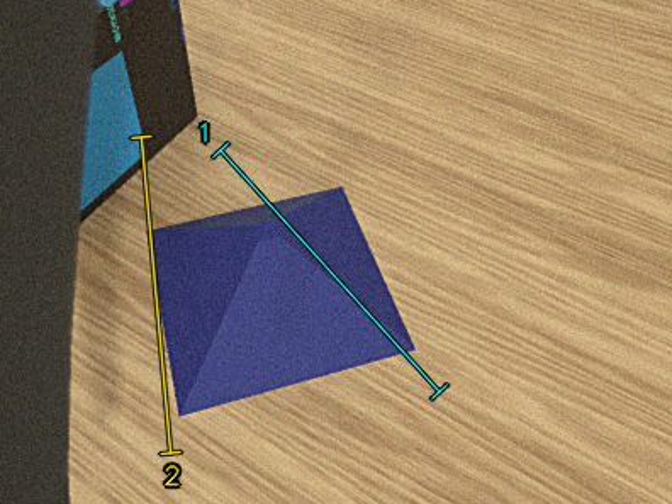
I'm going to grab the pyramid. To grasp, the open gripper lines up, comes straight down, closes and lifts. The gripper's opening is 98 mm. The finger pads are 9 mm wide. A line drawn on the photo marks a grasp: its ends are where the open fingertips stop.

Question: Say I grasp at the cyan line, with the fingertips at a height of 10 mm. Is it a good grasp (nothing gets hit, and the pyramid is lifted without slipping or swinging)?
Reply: No
